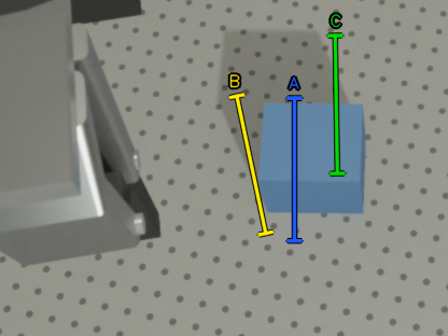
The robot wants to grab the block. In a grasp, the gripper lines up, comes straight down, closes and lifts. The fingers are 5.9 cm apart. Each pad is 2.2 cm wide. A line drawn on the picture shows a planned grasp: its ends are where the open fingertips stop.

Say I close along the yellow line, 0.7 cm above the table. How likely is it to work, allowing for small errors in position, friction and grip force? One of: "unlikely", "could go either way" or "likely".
unlikely
